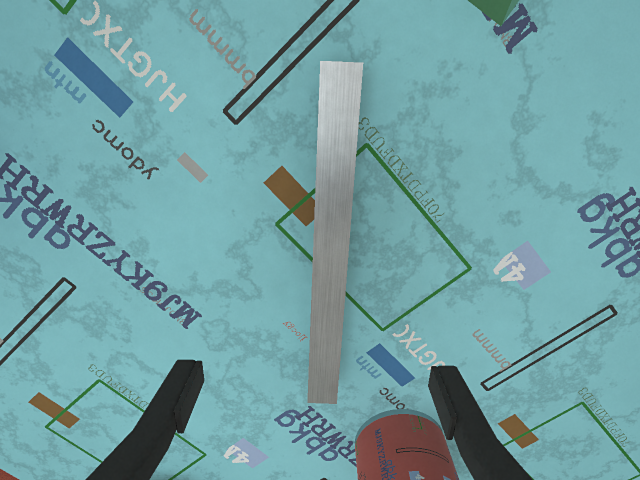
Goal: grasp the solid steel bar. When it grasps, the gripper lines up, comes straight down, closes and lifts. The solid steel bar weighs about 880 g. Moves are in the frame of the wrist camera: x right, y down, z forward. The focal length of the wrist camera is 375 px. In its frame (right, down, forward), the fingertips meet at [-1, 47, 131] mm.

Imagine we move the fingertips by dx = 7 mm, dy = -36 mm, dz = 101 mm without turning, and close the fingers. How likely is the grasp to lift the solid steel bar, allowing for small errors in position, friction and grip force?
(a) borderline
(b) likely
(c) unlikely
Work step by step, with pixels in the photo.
Open fingertips: [266, 256] and [393, 259]
Their height above the table: 15 mm
Way in: clear.
The fingers overlap it by 10 mm from their tips.
Width at the pads: 20 mm
Once gripped, the pads press on it head-on.
Weight: about 880 g
Center of mass: [329, 255], 0 mm horizontally from the middle of where it's gripped
The pads can hold that.
Answer: b

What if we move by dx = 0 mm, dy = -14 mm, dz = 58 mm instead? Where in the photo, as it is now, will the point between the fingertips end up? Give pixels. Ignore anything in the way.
[317, 304]

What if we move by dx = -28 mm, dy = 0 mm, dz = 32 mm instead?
[252, 346]
